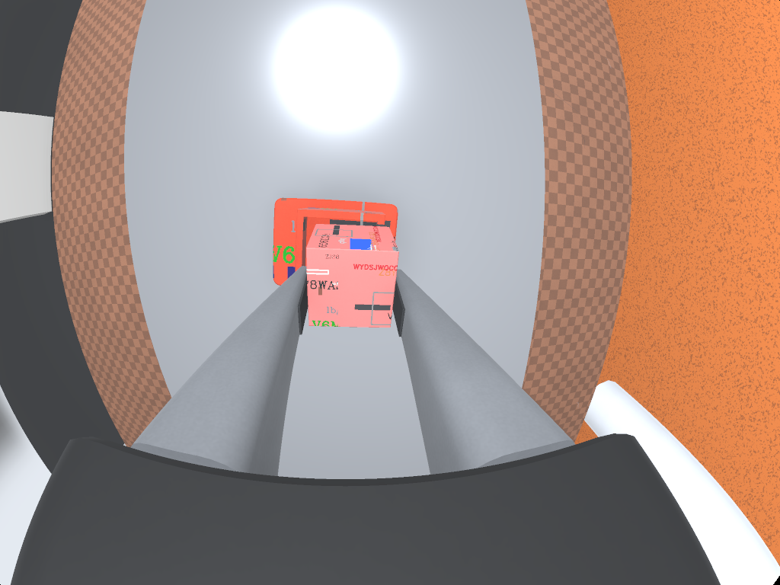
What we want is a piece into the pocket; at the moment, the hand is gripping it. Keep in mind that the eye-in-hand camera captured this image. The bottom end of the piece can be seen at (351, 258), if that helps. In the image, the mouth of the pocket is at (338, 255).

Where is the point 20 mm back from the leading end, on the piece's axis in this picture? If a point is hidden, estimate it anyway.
(351, 275)
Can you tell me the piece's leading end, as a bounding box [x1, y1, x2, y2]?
[316, 223, 389, 290]
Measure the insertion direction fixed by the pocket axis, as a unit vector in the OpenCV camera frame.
[-0.07, -0.29, 0.96]
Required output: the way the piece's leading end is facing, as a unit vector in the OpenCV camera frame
[-0.11, -0.46, 0.88]
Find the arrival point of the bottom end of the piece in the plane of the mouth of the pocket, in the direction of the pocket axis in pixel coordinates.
(351, 255)
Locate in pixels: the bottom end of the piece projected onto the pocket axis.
(336, 258)
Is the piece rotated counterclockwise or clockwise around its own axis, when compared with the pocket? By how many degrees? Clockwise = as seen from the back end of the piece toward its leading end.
1° counterclockwise
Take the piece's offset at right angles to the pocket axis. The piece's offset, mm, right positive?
7 mm
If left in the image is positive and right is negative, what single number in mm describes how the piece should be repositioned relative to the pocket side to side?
+7 mm
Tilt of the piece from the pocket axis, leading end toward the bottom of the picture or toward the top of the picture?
Up
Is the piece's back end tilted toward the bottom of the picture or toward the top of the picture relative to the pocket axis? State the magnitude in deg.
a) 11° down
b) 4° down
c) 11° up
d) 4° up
a
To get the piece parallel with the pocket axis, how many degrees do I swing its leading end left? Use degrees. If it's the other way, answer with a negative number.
-2
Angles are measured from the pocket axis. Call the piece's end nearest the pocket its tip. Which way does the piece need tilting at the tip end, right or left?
Right
